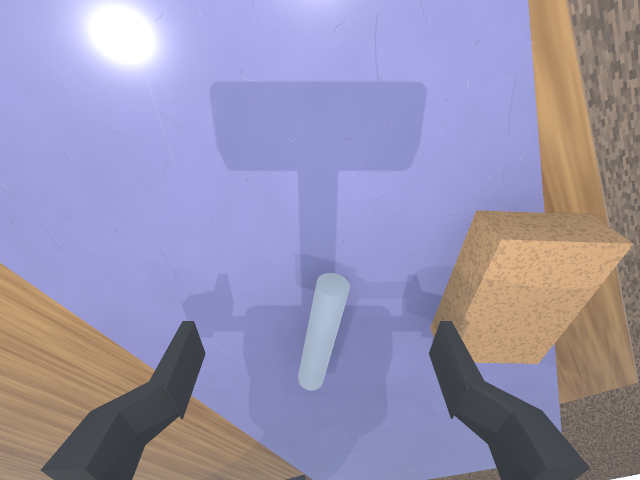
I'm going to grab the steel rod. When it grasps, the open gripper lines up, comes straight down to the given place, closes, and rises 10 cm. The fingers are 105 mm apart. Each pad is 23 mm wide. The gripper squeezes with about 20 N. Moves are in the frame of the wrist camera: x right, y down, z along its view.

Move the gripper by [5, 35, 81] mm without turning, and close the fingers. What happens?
It slips out of the fingers as they lift.
